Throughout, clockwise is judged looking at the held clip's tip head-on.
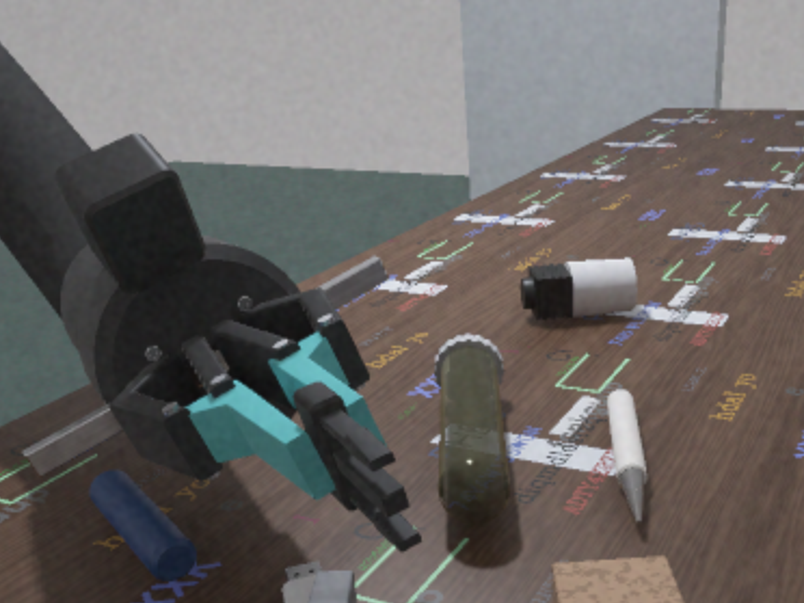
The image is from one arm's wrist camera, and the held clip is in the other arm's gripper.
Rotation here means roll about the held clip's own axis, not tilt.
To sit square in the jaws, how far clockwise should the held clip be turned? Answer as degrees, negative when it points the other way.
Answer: -6
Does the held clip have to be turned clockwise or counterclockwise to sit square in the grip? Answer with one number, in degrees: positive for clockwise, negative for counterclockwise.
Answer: -6
